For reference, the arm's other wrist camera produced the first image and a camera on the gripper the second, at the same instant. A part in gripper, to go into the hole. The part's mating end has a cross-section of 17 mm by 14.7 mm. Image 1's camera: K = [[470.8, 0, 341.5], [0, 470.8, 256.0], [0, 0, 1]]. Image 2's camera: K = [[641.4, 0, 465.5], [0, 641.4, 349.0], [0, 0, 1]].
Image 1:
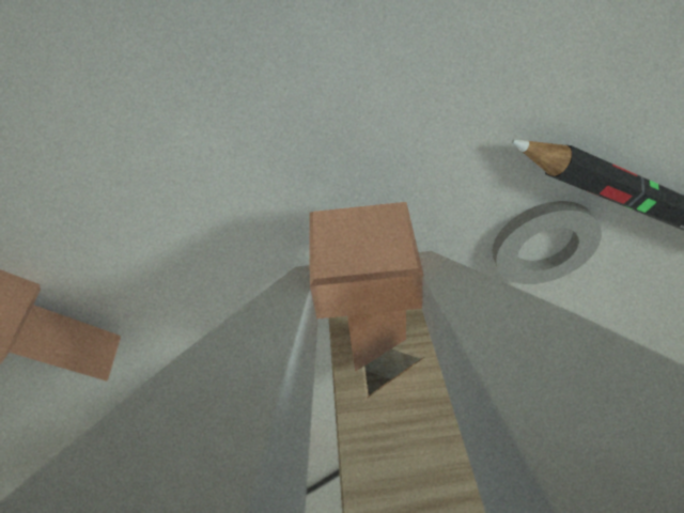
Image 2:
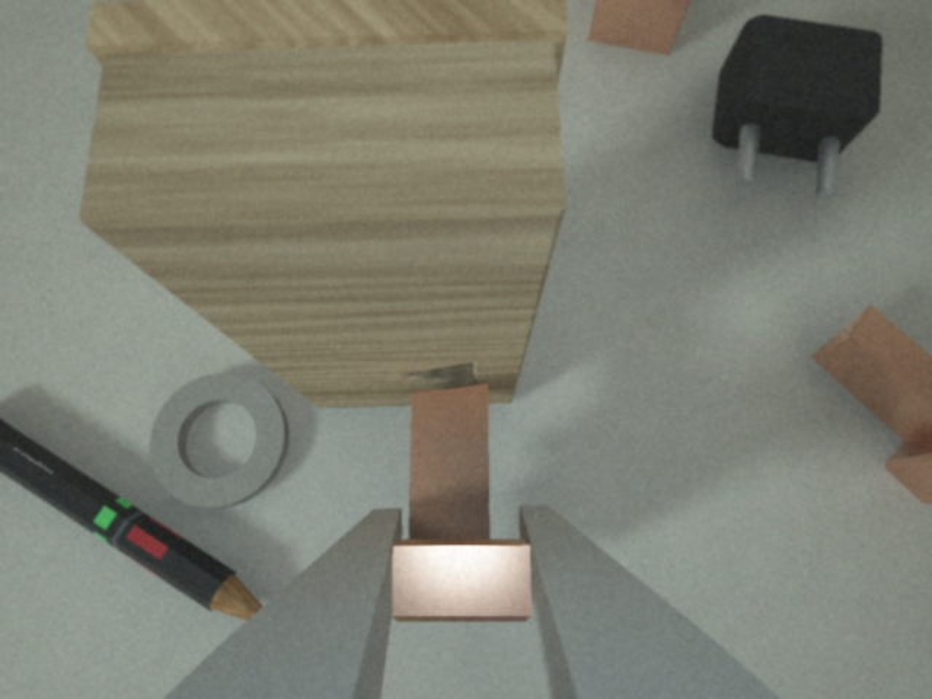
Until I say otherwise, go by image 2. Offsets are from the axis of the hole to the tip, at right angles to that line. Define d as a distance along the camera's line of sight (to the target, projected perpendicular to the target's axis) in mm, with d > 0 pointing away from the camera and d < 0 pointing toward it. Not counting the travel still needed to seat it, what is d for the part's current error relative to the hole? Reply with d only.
4.9
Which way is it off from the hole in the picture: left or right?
Right
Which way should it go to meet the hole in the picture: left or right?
Left
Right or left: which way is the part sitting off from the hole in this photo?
right
